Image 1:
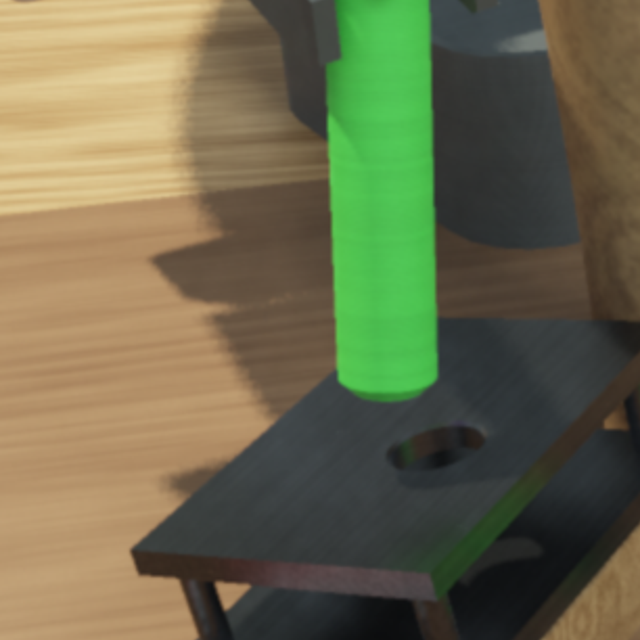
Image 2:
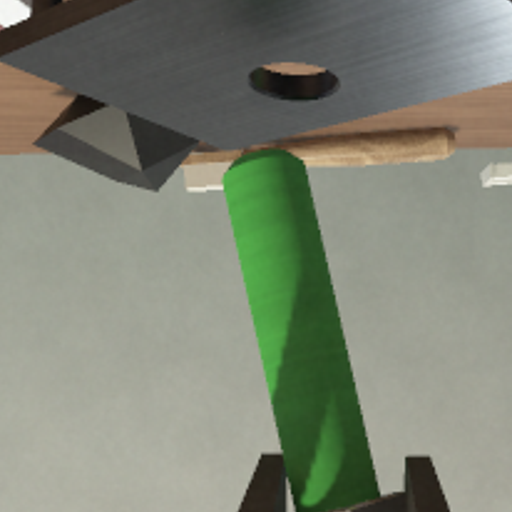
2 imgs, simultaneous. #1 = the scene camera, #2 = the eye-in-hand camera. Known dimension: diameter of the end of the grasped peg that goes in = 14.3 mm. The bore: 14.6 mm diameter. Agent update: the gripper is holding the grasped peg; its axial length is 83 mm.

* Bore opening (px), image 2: (293, 82)
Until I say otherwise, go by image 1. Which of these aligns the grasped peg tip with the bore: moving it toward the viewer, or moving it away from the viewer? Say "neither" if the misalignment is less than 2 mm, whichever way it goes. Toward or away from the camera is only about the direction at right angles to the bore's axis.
Away
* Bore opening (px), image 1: (436, 445)
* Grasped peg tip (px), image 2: (261, 161)
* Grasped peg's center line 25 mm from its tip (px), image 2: (293, 304)
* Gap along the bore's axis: 13 mm
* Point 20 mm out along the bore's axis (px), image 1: (402, 325)
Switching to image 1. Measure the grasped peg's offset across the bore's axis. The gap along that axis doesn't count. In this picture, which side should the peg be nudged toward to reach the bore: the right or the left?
It should be nudged toward the right.
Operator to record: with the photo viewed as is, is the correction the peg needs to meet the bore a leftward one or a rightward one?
Rightward
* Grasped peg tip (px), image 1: (388, 389)
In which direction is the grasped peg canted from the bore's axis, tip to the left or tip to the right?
Left
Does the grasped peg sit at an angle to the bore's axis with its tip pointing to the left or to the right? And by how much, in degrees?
13 degrees left
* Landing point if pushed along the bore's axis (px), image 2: (262, 88)
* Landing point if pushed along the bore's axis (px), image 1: (409, 464)
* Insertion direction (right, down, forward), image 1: [0.20, 0.84, 0.50]
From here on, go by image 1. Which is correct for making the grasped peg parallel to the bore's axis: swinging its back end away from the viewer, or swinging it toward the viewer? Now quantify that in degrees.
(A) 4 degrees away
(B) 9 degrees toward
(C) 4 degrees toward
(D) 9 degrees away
C
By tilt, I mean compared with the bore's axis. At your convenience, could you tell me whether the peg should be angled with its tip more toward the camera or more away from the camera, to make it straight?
Away
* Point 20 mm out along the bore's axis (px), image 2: (291, 200)
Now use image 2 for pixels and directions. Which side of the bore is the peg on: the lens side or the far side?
the far side
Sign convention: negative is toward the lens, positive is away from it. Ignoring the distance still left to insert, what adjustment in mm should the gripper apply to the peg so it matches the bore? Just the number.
-3
